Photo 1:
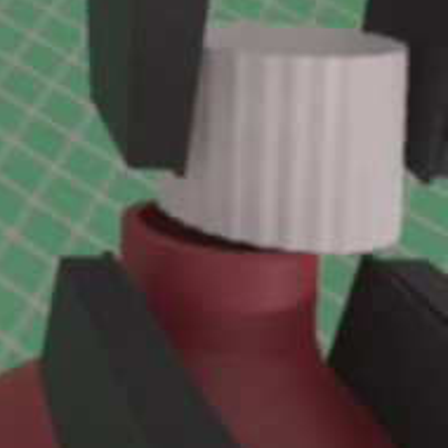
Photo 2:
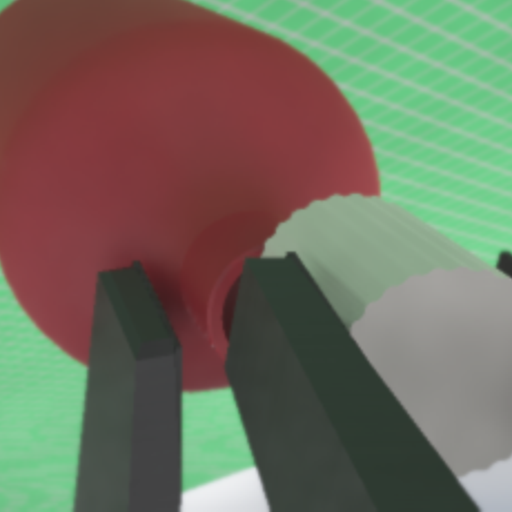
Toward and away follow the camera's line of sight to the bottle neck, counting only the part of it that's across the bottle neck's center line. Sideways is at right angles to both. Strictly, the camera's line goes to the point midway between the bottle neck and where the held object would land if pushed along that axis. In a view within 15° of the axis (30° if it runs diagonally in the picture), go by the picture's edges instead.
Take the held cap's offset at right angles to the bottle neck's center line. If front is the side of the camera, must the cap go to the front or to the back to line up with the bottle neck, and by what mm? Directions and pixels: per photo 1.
To the front, 7 mm.
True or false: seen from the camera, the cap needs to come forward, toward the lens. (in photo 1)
True
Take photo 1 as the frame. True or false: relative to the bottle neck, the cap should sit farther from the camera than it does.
False
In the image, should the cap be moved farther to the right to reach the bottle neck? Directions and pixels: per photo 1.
No
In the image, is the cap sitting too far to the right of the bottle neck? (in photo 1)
Yes
